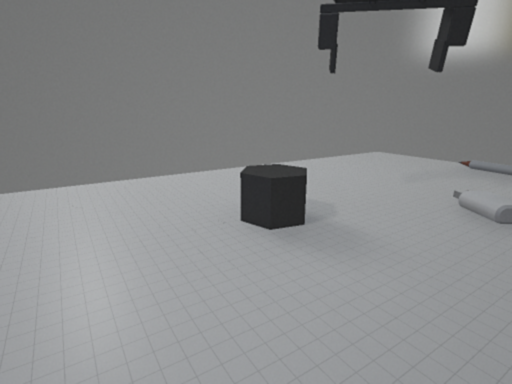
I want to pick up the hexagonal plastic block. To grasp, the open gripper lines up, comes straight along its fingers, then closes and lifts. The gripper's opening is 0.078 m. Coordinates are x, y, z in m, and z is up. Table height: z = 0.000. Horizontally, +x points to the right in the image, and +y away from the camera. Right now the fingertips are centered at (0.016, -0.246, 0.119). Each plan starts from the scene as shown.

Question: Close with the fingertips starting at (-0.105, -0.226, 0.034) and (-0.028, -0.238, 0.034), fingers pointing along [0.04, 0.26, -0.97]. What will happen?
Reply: The fingers miss it, and close on air.

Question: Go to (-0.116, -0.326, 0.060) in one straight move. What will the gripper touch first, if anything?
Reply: Nothing

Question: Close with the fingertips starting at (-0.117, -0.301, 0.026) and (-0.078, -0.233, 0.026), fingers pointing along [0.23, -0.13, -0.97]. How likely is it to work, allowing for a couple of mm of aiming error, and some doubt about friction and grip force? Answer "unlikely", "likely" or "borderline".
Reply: borderline

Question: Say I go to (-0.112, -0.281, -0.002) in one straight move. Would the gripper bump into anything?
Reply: Yes

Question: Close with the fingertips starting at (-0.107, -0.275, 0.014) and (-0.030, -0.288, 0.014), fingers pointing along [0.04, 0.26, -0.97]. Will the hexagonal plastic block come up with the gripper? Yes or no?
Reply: Yes

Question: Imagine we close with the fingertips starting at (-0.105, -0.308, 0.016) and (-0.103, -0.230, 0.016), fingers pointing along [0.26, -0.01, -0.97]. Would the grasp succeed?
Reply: No
